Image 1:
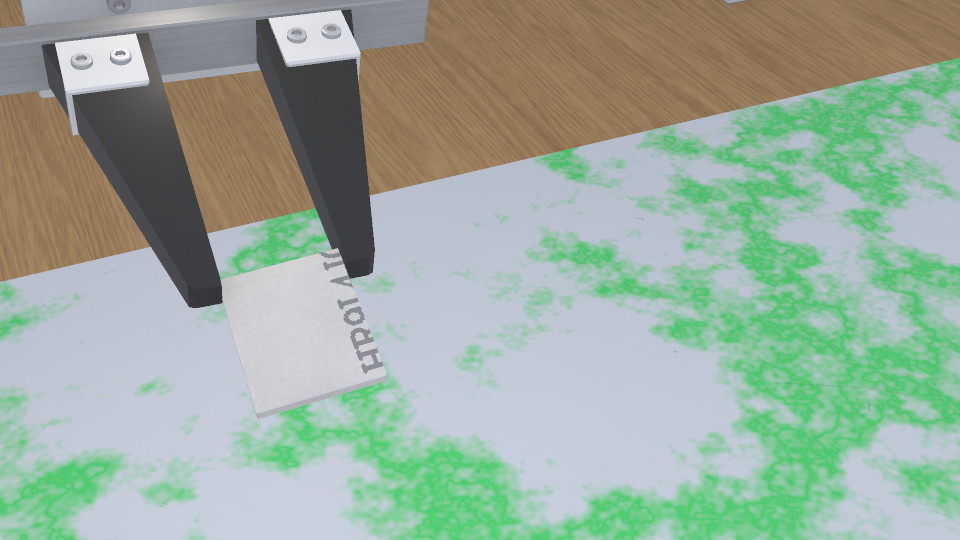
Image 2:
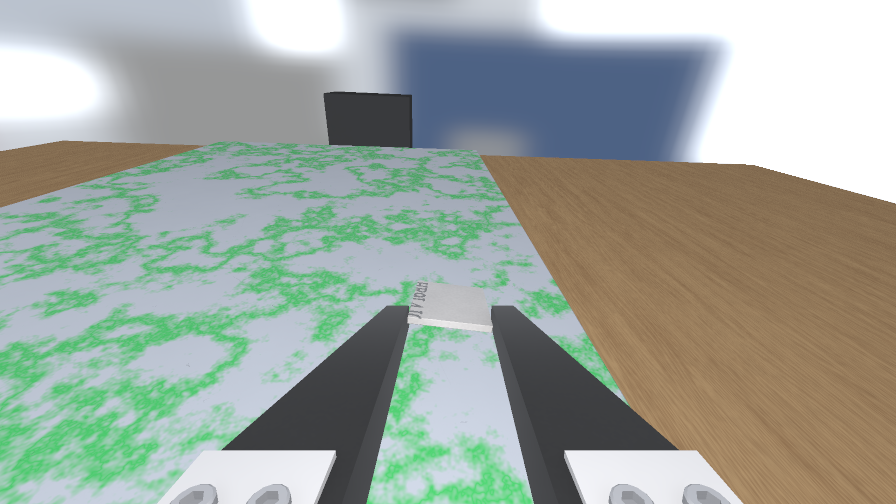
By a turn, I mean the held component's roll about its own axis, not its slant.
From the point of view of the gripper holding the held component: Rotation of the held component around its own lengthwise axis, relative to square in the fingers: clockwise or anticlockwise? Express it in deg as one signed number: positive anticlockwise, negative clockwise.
-7

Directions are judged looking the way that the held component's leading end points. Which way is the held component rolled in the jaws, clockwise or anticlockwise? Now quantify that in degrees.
7° clockwise
